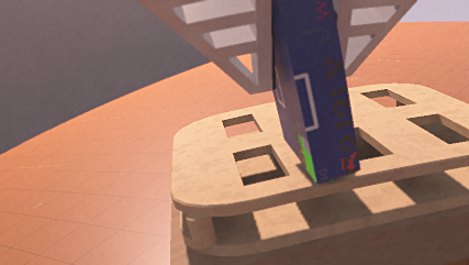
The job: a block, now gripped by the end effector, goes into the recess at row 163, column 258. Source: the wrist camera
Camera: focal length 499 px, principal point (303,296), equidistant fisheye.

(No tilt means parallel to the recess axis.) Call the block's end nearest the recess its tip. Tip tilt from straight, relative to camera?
7° away from the camera.
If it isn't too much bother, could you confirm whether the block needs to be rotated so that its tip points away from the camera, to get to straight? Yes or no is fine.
No
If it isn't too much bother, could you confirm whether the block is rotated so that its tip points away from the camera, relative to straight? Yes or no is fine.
Yes
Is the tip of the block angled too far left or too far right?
Too far right
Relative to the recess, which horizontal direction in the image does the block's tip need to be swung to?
Left
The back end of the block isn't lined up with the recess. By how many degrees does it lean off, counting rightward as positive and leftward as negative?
-3°
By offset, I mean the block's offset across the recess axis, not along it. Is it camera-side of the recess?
Yes.
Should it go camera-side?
No.
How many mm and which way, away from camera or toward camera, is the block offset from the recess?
10.8 mm toward the camera.
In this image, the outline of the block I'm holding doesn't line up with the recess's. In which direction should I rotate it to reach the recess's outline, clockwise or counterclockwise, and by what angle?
Clockwise, 3°.
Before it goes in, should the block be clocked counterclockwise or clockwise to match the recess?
clockwise
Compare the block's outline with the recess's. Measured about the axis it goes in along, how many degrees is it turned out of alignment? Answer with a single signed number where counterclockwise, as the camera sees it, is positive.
+3 degrees
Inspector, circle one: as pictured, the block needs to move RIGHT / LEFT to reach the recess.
Left
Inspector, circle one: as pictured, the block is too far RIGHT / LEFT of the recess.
Right
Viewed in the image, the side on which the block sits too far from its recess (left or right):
Right
